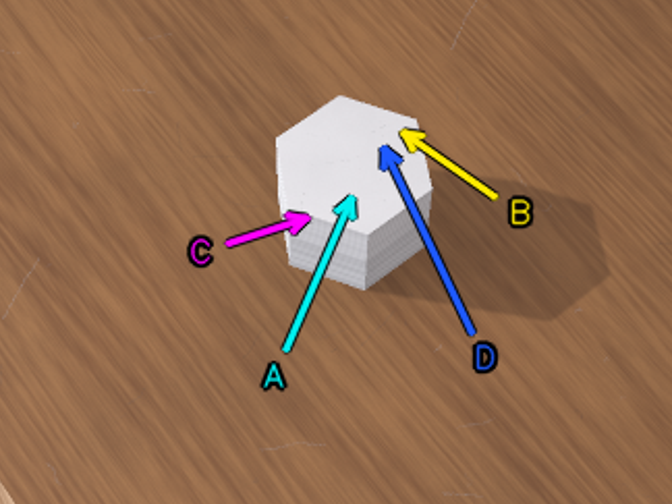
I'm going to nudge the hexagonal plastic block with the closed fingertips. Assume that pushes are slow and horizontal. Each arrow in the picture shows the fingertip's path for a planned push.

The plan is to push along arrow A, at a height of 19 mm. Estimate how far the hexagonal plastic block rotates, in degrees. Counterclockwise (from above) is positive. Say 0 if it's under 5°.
0
